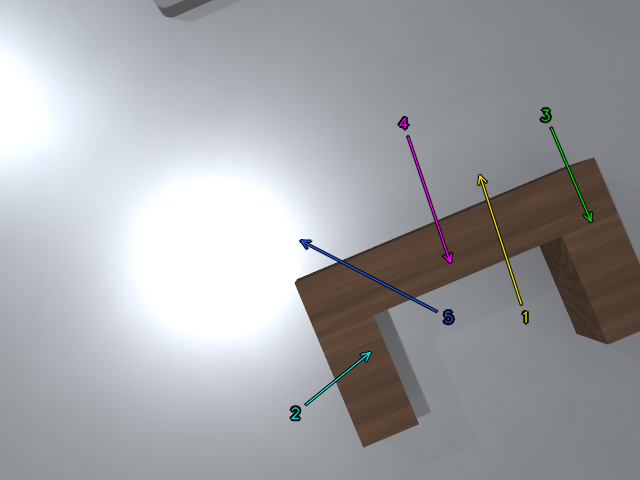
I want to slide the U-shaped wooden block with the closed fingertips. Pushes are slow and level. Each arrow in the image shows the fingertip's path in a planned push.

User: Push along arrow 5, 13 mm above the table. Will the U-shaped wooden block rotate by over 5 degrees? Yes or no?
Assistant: Yes
